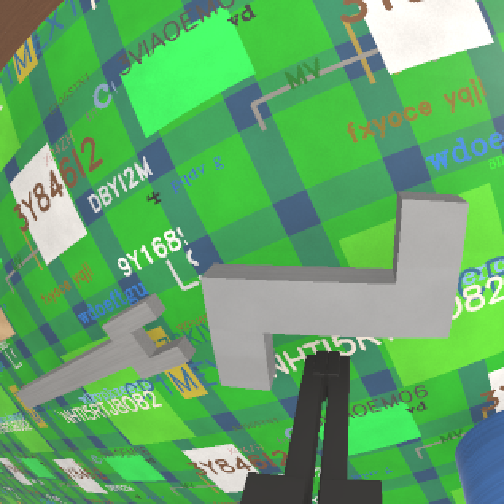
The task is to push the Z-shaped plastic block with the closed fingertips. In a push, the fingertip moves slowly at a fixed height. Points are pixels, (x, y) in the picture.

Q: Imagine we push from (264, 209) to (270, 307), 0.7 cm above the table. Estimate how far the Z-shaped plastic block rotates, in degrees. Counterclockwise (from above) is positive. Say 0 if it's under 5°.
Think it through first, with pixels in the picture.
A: In the picture, it goes mostly down.
The center of mass is at (327, 301).
The push's line passes left of the center of mass.
Pushing down, left of the center of mass, turns it counterclockwise.
Answer: 21
